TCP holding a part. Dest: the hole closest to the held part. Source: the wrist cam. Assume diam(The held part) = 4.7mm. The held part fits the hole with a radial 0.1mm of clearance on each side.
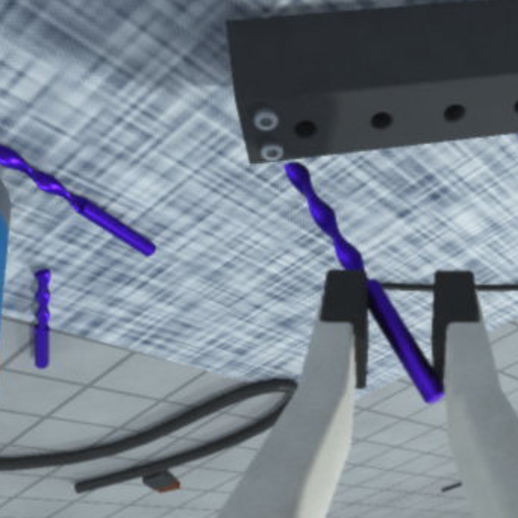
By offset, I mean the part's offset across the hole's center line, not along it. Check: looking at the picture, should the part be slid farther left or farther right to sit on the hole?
Farther right
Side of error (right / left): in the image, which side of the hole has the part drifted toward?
Left
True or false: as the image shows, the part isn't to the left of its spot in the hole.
False
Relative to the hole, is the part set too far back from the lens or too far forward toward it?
Too far back from the lens, 1 mm.
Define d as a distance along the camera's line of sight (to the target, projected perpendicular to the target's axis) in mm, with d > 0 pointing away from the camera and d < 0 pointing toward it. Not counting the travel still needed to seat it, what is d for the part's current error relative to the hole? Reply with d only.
1
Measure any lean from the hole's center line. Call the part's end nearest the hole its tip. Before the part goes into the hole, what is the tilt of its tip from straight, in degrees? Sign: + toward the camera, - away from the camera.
+5°
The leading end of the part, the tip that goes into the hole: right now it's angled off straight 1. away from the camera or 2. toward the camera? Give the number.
2
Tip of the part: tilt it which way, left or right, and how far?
18° to the right
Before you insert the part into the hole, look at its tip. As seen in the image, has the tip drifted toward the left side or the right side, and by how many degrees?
The left side, 18 degrees
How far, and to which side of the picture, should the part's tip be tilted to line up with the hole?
18° to the right
